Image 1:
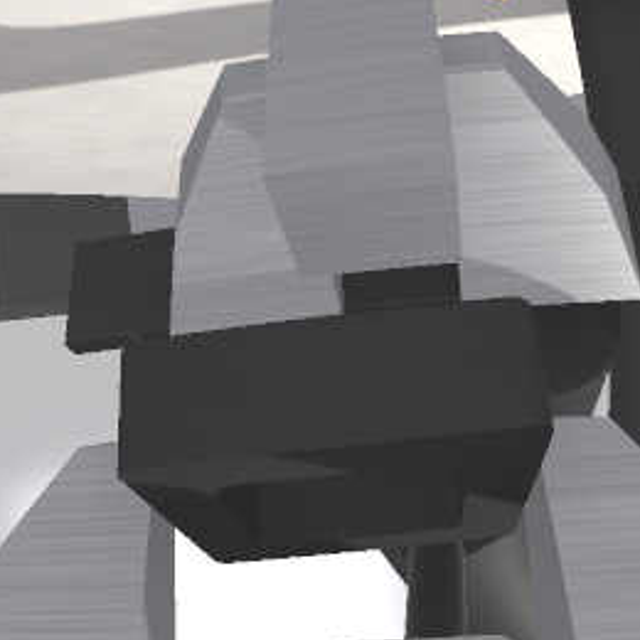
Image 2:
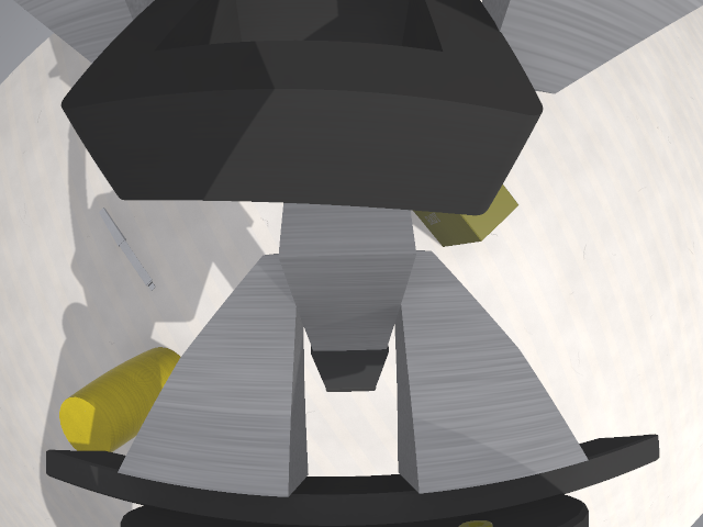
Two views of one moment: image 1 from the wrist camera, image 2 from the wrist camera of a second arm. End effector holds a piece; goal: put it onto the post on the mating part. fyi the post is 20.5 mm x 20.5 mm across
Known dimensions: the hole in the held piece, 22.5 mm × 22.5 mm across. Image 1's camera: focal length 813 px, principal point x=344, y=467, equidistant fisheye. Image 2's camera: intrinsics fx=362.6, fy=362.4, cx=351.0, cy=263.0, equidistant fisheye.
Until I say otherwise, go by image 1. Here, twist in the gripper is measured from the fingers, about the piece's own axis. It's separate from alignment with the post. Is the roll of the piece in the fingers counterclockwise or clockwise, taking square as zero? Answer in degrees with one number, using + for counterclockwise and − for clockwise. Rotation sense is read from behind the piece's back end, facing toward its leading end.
+4.5
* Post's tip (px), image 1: x=370, y=221
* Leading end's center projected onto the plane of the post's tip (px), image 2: x=322, y=202
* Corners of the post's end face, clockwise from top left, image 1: x=261, y=176, x=454, y=153, x=462, y=262, x=301, y=278
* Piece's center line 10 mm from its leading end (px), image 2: x=309, y=7
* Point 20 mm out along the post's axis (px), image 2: x=343, y=98
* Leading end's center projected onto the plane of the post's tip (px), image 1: x=337, y=225
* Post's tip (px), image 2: x=346, y=200
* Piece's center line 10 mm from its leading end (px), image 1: x=348, y=492
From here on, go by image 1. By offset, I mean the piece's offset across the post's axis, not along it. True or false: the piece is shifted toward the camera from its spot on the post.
False
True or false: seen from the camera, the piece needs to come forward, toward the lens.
True
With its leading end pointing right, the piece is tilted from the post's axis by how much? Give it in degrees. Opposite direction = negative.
-3.2
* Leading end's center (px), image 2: x=311, y=85
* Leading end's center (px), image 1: x=341, y=399
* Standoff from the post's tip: 22.3 mm
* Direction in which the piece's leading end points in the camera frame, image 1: [-0.08, -0.94, 0.33]
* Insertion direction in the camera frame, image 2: [0.00, 0.48, 0.88]
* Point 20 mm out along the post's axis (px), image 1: x=376, y=376
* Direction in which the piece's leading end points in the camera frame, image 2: [-0.05, 0.47, 0.88]
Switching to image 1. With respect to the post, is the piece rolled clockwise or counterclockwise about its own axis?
Clockwise
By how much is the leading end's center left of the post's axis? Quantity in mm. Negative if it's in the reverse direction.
+3.7
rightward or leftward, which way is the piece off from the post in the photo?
leftward
